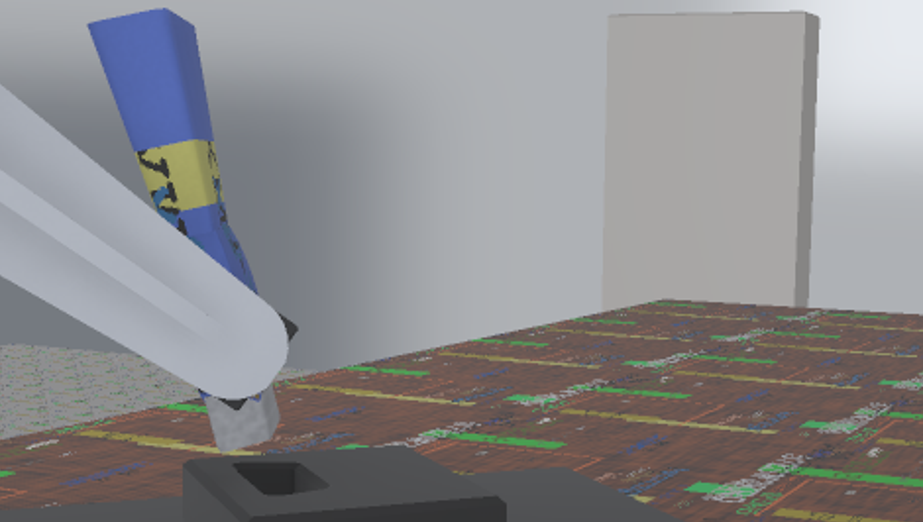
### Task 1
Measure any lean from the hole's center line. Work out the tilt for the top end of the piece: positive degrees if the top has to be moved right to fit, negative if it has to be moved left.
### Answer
+13.5°
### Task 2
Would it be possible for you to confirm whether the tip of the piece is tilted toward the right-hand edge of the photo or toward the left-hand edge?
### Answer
It is tilted toward the right-hand edge.
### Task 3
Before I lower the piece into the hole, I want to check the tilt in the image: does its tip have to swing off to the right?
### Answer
No
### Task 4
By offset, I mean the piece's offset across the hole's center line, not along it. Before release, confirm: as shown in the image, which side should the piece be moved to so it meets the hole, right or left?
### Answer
Right
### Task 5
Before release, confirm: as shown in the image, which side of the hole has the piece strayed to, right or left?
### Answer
Left
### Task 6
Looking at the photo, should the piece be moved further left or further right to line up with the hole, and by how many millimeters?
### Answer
Further right, 4.5 mm
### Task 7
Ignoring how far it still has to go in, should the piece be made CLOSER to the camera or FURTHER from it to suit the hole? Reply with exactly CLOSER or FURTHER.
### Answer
CLOSER
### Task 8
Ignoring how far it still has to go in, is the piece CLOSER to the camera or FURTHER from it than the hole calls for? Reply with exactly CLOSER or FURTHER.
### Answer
FURTHER
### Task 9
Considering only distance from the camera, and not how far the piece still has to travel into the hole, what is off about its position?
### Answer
It is too far from the camera
